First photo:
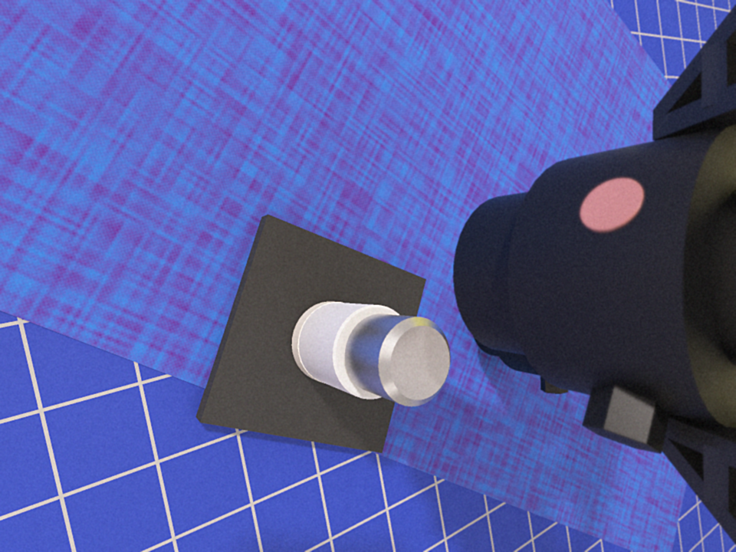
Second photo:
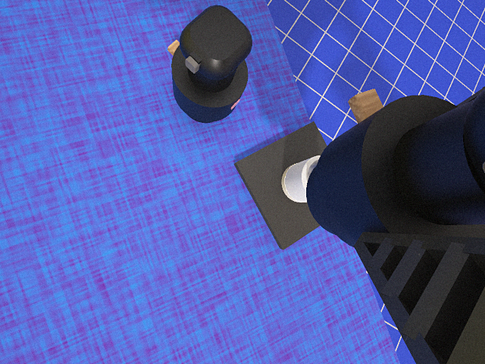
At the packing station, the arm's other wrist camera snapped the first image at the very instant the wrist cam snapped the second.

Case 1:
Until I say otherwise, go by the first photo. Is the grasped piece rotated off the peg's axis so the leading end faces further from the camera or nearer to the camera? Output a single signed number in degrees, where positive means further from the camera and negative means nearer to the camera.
-5.3

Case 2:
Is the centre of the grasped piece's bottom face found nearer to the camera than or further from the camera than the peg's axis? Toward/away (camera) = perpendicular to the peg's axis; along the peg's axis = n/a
further

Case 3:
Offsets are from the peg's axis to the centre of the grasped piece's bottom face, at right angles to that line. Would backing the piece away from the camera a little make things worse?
Yes

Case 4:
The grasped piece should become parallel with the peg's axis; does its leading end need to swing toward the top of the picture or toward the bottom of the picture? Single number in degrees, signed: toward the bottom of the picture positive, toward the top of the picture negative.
1.4

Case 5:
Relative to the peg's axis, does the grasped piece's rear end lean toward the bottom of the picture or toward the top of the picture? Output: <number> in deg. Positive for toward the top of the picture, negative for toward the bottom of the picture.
-1.4

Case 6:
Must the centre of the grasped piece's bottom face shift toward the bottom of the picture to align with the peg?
yes

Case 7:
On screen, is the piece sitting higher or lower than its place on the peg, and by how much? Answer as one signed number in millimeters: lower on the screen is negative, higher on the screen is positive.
+22 mm
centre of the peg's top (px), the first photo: x=421, y=362
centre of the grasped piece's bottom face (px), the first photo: x=506, y=273
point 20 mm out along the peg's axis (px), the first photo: x=479, y=376
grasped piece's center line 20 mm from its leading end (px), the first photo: x=601, y=274
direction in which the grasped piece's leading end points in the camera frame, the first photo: [-0.58, -0.02, 0.81]
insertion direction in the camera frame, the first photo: [-0.50, 0.02, 0.86]
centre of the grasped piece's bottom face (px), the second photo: x=343, y=195
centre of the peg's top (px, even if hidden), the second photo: x=345, y=172
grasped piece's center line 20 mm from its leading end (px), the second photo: x=379, y=187
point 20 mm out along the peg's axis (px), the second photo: x=374, y=166
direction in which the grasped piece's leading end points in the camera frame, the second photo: [-0.19, 0.18, 0.96]
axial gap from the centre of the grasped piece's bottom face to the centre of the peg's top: 23 mm
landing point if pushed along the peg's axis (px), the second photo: x=314, y=197
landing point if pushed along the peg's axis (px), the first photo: x=435, y=275

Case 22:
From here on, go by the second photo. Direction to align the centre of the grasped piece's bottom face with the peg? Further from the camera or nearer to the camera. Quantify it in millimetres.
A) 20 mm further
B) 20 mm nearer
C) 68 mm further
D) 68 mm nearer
A

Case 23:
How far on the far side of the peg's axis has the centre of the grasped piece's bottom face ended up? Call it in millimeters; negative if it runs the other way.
-20
